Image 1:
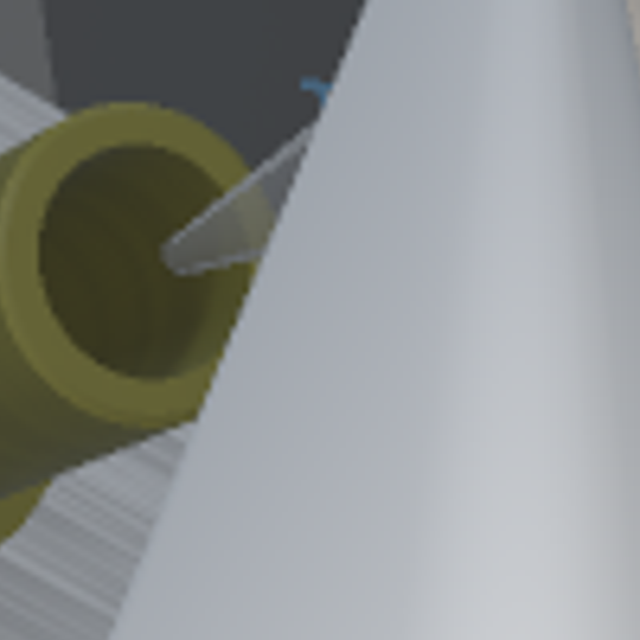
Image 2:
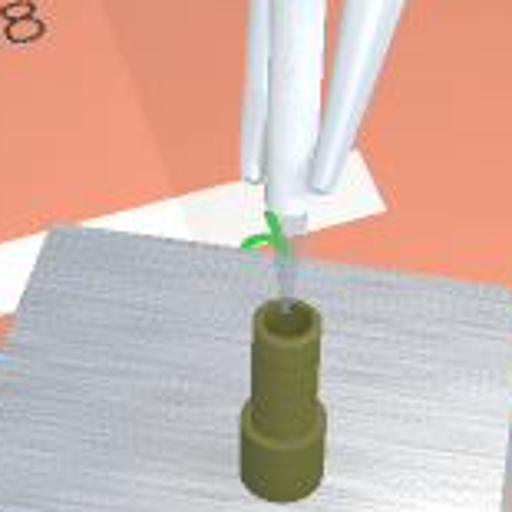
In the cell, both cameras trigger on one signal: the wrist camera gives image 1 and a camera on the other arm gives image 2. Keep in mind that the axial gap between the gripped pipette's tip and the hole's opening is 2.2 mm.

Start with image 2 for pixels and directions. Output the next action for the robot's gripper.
It's lined up and straight, so push it straight in.
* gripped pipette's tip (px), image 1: (178, 256)
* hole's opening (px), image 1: (145, 261)
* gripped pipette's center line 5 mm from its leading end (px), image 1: (235, 229)
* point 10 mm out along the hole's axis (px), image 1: (259, 206)
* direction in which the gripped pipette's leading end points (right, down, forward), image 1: [-0.43, 0.39, 0.81]
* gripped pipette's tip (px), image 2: (285, 311)
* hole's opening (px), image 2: (287, 320)
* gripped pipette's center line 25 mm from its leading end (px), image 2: (289, 203)
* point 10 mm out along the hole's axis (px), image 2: (288, 279)
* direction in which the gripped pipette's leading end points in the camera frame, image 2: [-0.04, 0.69, 0.72]
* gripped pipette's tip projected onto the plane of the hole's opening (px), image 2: (284, 319)
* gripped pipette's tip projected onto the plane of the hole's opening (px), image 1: (154, 267)
